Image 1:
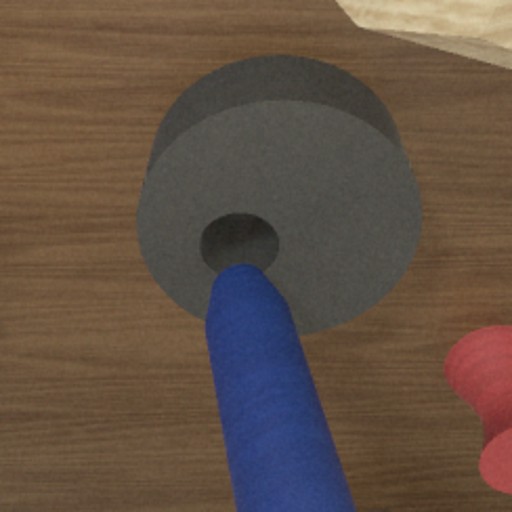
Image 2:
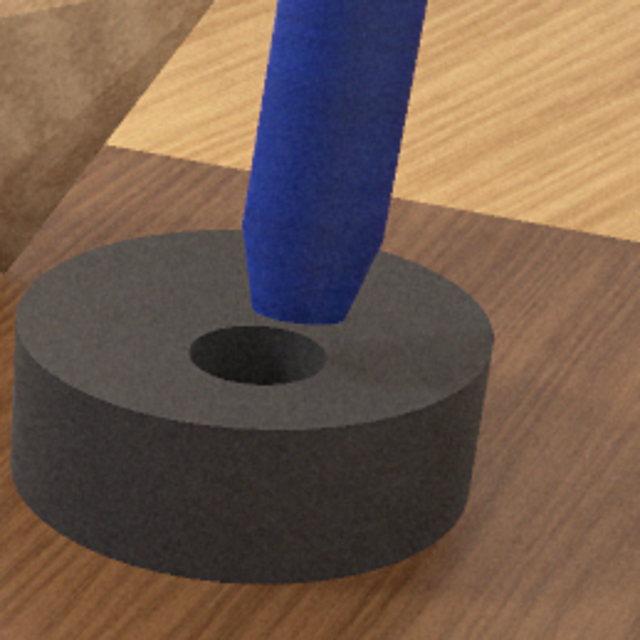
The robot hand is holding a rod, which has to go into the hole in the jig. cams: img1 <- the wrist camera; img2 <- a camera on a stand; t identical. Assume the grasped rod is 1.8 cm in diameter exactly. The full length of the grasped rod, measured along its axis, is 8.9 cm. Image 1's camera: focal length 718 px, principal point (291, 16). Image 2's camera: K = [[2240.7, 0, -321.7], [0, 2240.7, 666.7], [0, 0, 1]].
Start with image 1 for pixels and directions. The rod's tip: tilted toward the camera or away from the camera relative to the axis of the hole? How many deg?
away, 1°
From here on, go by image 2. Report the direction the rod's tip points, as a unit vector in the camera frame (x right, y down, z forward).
[-0.05, 0.91, 0.41]
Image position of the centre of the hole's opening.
(257, 354)
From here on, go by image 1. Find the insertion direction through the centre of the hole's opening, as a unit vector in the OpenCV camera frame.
[-0.05, -0.36, 0.93]
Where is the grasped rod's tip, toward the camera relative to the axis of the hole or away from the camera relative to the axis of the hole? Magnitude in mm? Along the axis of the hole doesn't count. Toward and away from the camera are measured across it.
away, 5 mm
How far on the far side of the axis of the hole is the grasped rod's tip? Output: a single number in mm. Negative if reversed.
+5
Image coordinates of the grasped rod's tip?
(239, 286)
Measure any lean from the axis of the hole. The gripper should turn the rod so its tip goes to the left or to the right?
So the tip goes to the right.
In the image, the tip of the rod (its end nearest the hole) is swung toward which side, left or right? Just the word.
left
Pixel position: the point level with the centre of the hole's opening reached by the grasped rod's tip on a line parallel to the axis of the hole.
(239, 263)
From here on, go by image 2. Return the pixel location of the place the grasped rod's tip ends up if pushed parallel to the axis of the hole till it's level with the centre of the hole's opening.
(292, 362)
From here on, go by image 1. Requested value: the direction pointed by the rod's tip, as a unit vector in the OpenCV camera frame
[-0.24, -0.34, 0.91]
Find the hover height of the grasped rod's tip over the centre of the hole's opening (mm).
7 mm
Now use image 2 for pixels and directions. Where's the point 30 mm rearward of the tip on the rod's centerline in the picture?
(338, 81)
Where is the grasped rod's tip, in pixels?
(298, 312)
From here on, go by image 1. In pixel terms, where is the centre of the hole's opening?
(239, 246)
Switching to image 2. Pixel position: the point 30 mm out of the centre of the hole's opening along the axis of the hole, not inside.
(279, 141)
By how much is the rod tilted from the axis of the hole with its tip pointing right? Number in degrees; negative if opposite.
-3
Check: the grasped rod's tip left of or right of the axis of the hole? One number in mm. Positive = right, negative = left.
+5
